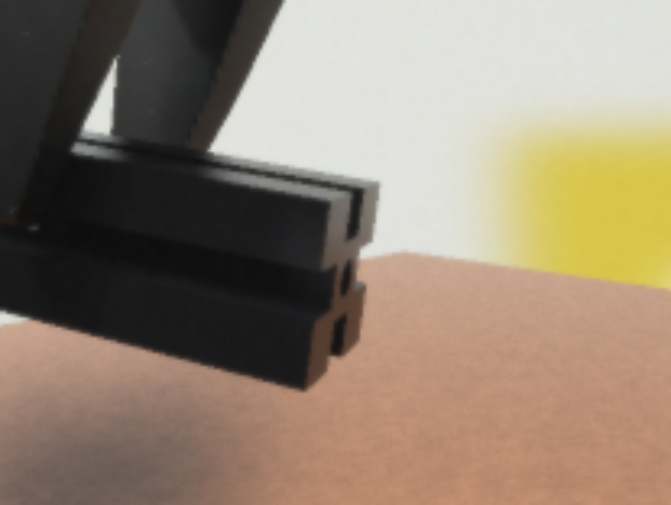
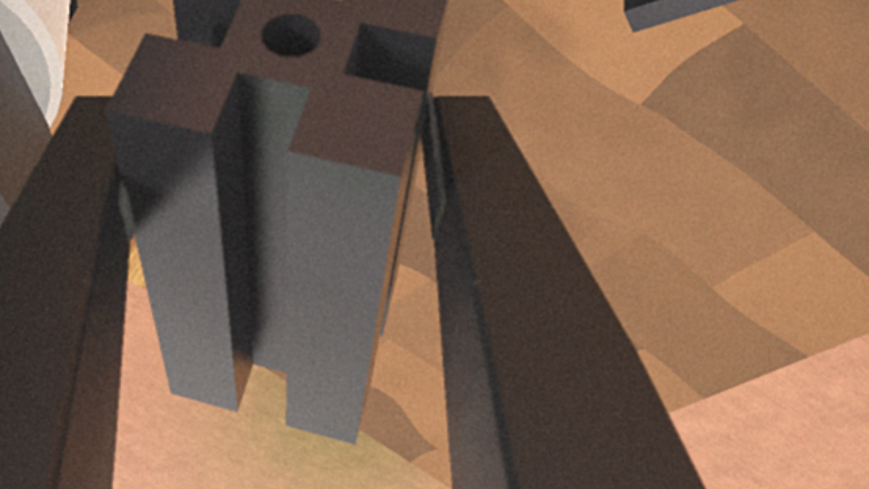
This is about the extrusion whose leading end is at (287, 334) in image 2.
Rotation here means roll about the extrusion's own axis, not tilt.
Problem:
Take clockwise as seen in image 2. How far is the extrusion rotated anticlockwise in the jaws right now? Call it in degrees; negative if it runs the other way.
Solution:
-16
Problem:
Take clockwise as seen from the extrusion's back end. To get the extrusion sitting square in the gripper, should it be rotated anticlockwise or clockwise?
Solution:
anticlockwise
